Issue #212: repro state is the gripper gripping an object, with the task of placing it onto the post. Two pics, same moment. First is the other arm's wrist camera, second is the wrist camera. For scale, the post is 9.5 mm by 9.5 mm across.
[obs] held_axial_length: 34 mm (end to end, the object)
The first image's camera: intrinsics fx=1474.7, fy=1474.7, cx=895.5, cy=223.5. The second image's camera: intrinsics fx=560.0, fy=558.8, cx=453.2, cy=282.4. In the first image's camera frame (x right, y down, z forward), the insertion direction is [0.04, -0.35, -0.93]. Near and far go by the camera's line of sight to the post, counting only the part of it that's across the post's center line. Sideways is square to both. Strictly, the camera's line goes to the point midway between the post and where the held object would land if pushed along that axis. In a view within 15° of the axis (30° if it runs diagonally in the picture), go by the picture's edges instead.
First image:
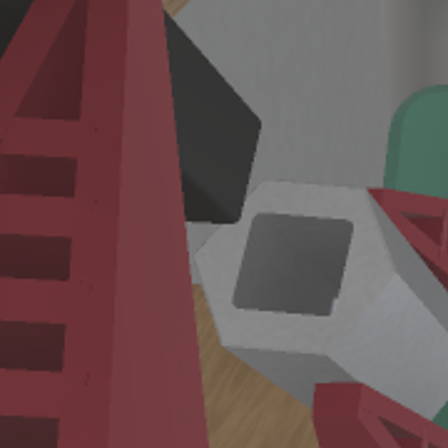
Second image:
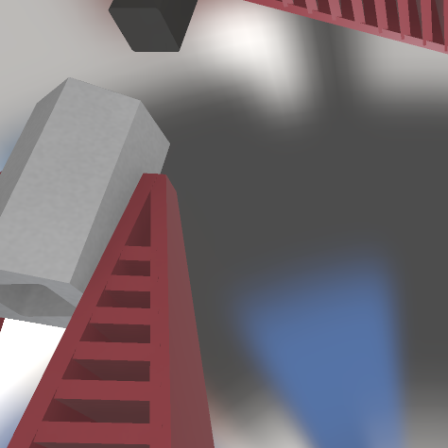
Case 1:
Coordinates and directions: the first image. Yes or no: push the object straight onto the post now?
Yes. It's lined up and straight, so push it straight on.
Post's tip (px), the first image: [192, 166]
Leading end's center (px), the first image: [293, 263]
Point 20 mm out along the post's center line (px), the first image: [279, 249]
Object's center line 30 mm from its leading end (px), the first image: [382, 348]
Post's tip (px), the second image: [145, 30]
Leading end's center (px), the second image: [106, 123]
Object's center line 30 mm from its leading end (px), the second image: [42, 276]
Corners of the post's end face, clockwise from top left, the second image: [106, 8], [158, 7], [180, 51], [133, 52]
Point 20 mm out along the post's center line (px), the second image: [113, 106]
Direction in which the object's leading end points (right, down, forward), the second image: [0.01, -0.87, 0.49]
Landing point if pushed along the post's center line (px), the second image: [145, 31]
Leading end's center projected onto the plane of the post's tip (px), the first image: [192, 167]
